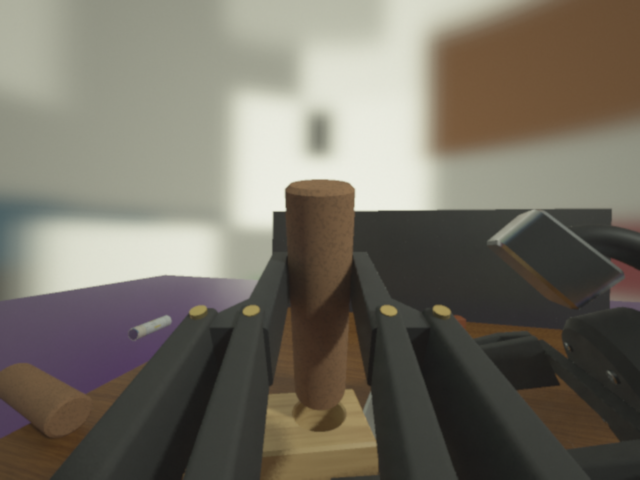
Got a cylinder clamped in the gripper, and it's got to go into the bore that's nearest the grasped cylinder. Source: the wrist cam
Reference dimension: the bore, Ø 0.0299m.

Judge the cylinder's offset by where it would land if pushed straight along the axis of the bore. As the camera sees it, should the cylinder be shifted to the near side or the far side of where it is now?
the far side

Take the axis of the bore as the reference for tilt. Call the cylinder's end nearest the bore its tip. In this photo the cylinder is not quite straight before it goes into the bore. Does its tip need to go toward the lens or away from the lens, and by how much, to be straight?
Toward the lens, 22°

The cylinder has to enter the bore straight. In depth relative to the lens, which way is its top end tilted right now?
Toward the lens
